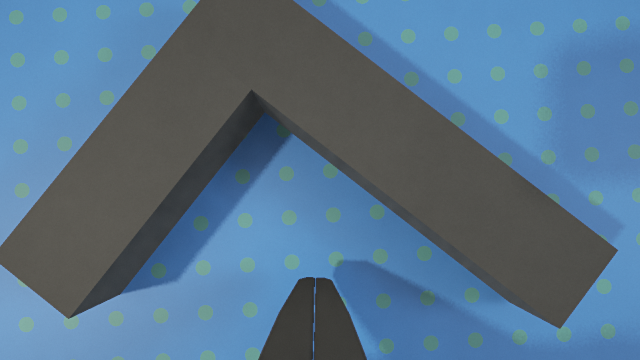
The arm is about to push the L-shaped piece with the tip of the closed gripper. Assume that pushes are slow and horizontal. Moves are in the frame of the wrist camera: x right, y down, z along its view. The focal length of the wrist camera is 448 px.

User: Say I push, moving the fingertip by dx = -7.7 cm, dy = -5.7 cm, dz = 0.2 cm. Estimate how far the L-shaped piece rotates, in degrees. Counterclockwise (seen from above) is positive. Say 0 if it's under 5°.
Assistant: -26

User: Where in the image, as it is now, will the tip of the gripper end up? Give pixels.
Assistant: (61, 91)

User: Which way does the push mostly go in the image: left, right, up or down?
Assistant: left

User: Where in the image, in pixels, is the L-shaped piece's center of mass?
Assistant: (296, 157)

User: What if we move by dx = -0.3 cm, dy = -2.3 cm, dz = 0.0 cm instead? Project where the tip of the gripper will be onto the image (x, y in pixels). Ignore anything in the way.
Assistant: (305, 204)

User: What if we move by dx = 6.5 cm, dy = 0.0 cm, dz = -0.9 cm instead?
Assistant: (549, 290)

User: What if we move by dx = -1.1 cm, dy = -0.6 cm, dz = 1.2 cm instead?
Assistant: (282, 256)

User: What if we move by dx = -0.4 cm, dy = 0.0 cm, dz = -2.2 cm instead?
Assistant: (296, 304)
